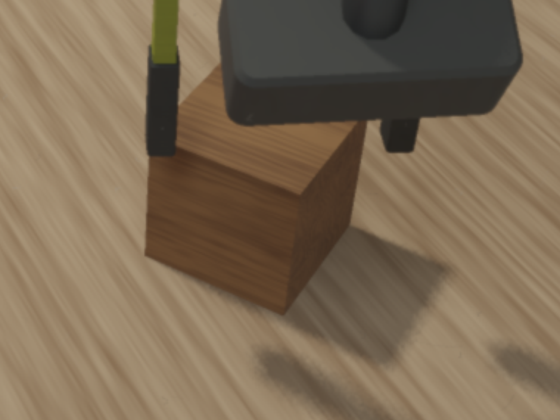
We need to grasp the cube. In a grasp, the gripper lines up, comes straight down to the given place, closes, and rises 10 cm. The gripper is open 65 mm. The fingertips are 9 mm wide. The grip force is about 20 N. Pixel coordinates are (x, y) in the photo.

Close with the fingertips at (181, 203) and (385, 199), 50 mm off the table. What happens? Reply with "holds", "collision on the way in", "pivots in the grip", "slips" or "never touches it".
slips
